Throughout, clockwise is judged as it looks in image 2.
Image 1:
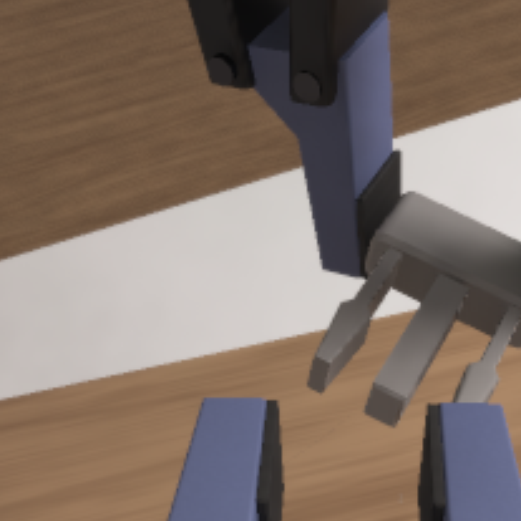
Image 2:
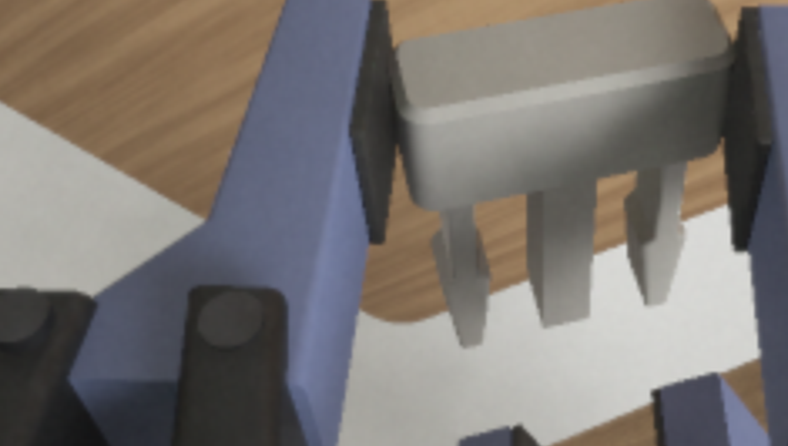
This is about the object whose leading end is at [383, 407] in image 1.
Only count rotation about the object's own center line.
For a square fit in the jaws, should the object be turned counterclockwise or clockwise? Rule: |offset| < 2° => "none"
clockwise
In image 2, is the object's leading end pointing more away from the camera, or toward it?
away
